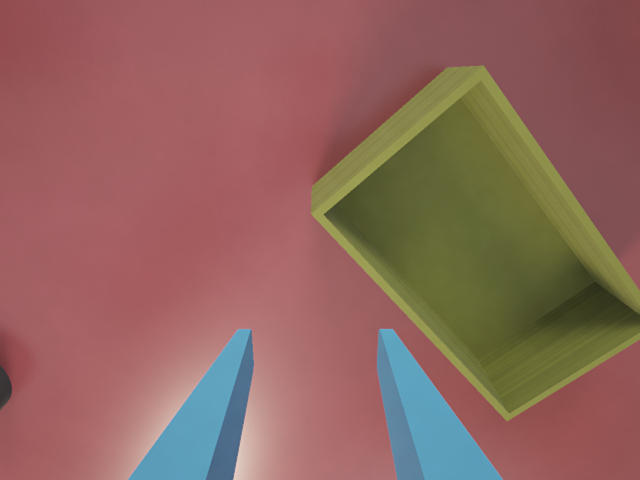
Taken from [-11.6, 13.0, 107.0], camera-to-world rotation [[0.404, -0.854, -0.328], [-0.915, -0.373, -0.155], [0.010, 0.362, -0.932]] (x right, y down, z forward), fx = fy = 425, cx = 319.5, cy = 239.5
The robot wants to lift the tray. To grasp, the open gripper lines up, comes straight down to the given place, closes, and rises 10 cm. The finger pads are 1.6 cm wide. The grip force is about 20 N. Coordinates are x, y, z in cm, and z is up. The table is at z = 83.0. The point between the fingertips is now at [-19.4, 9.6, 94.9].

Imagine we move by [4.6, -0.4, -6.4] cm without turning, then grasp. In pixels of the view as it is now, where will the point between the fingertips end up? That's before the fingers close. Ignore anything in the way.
[366, 182]

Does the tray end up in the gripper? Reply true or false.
false

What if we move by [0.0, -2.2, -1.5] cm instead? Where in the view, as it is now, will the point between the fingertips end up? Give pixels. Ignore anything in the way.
[368, 342]

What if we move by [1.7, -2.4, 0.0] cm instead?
[402, 331]

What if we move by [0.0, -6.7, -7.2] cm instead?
[434, 307]

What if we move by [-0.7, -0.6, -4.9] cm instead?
[321, 299]

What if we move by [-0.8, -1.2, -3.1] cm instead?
[334, 328]

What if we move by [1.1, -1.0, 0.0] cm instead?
[355, 331]
